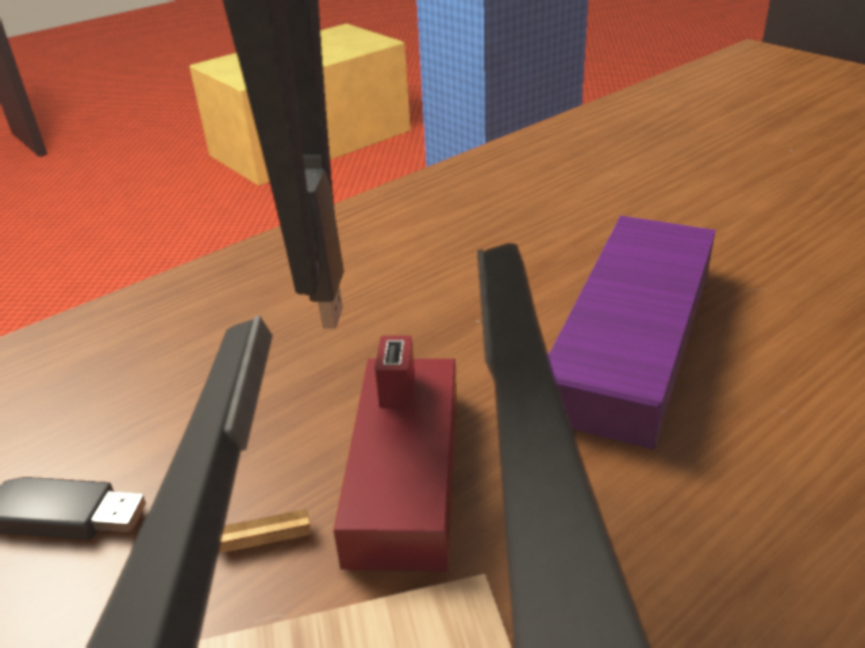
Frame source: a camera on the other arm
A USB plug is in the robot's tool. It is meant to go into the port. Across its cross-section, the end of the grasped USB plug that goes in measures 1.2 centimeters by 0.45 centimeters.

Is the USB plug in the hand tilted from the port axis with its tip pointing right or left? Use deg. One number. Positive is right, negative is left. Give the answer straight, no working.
2
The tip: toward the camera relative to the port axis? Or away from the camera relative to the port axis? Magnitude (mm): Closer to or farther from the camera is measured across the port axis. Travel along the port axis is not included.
Away, 4 mm
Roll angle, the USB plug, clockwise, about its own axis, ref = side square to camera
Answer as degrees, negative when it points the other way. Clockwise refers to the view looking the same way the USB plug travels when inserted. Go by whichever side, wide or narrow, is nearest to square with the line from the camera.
17
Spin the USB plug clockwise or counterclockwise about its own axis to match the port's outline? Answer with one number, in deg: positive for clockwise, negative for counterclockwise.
-2
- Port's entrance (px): [393, 352]
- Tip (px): [333, 318]
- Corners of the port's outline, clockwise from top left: [388, 341], [402, 340], [399, 363], [384, 363]
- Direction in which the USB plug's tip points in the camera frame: [0.08, 0.82, 0.57]
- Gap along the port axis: 13 mm
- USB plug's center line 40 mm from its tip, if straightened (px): [316, 206]
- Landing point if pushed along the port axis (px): [337, 351]
